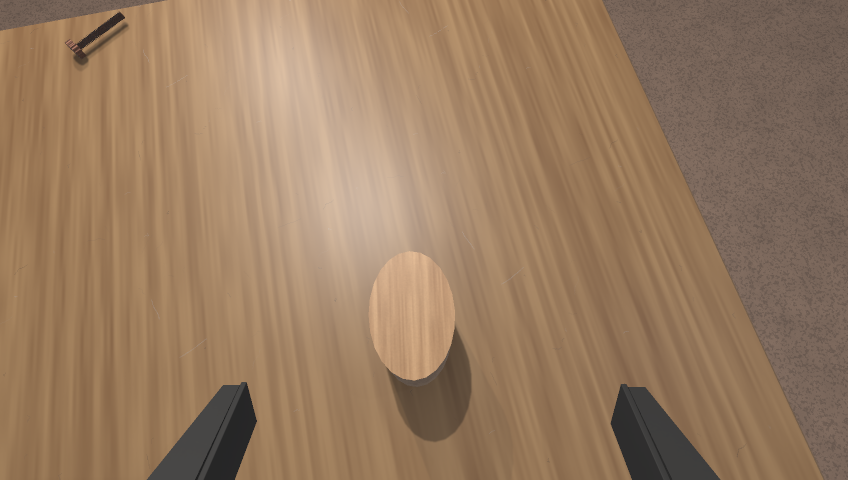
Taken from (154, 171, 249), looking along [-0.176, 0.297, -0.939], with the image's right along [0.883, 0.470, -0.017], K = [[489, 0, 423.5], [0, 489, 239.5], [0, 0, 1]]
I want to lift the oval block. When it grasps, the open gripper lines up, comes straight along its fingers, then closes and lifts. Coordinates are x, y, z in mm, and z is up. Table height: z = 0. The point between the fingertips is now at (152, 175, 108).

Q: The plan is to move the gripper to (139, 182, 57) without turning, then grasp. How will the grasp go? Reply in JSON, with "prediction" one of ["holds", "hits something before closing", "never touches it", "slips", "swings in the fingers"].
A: {"prediction": "never touches it"}

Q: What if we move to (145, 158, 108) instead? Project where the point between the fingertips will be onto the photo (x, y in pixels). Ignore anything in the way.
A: (381, 449)

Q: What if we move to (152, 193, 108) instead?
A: (462, 342)
